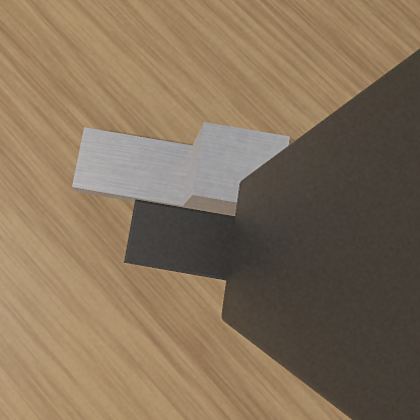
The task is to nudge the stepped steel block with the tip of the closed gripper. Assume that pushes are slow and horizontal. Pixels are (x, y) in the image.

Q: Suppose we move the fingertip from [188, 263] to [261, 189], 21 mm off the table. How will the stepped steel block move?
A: It slides, and turns counterclockwise by about 20° (seen from above).
